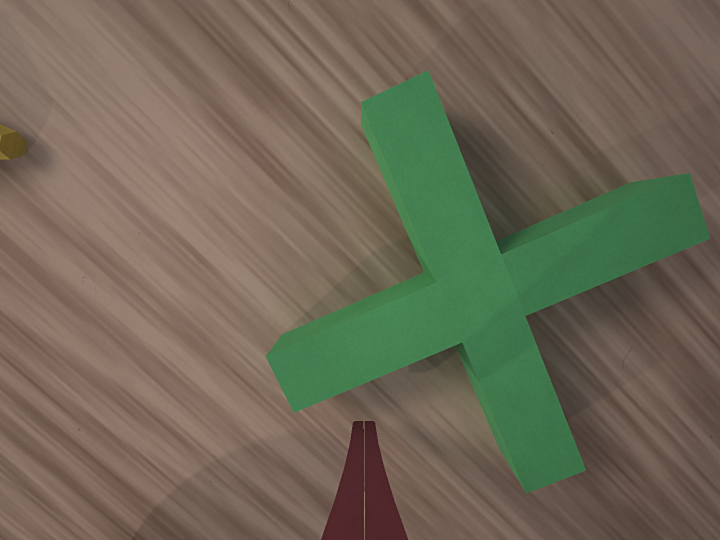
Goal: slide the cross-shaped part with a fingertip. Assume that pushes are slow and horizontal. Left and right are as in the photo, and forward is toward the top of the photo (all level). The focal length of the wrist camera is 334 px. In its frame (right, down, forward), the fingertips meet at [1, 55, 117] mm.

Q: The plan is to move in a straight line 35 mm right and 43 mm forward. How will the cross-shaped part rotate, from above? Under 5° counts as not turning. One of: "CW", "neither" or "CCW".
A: neither
